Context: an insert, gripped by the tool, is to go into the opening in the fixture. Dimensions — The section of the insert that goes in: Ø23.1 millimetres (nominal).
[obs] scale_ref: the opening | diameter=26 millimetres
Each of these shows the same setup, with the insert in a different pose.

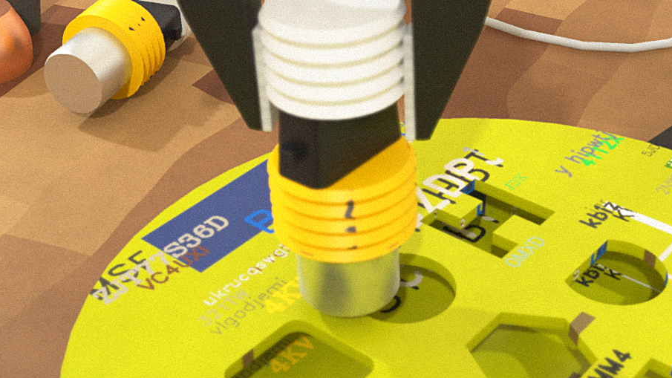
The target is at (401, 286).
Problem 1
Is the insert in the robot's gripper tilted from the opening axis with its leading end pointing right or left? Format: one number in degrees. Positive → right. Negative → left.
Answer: 2
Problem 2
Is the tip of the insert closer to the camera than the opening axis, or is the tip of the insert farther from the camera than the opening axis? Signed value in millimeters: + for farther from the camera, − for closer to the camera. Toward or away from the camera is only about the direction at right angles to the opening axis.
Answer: -4.7
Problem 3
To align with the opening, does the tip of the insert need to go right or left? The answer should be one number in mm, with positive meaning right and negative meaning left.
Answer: 12.0
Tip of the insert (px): (349, 286)

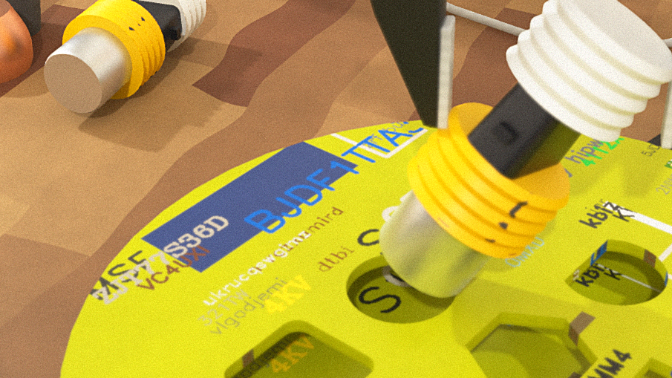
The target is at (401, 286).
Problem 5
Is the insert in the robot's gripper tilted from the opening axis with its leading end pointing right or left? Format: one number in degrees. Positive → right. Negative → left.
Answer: -33
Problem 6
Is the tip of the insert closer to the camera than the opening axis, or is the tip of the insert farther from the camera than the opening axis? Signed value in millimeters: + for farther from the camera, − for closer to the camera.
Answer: -0.7
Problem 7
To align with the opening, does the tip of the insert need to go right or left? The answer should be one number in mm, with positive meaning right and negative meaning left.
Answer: -4.1
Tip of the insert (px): (419, 260)

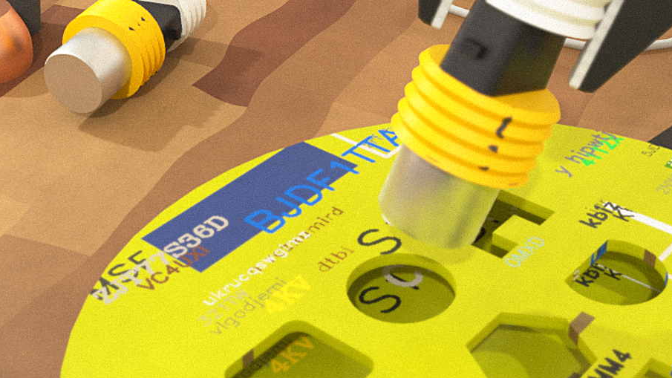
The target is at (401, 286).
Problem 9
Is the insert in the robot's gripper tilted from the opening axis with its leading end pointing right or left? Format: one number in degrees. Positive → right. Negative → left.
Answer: -22
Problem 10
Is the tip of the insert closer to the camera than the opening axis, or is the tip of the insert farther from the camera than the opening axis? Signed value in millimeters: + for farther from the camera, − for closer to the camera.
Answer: -3.0
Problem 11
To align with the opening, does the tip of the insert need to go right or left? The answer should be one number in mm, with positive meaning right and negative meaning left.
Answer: -5.2
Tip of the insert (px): (425, 220)

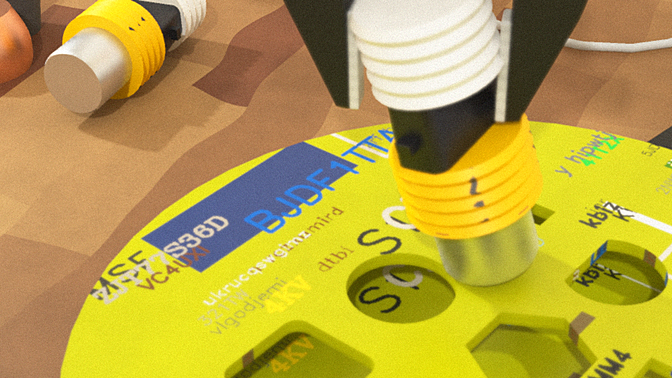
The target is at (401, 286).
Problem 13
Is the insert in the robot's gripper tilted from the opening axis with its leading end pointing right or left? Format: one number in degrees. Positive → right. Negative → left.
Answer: 15
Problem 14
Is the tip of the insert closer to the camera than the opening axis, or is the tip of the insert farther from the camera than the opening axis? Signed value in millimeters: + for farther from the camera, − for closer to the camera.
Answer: 9.9
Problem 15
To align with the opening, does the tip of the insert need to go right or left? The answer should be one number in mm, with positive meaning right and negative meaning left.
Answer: -20.8
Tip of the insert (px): (491, 254)

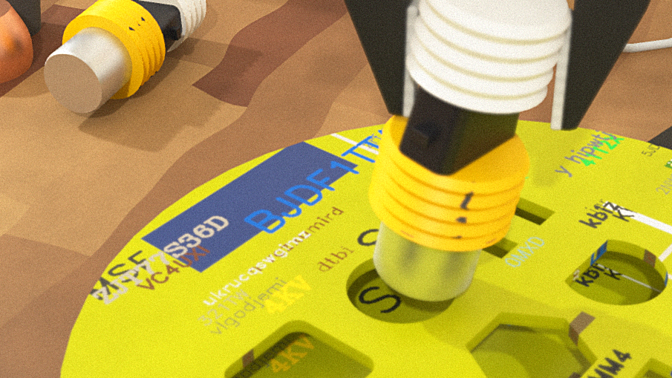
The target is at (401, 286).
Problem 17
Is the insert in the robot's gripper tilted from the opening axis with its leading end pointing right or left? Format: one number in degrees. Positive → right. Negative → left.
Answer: -11
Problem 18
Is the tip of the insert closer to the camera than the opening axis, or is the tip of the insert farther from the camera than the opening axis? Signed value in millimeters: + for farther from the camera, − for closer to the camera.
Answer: -1.4
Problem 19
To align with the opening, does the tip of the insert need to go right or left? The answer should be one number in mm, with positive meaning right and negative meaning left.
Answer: -4.7
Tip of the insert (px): (421, 268)
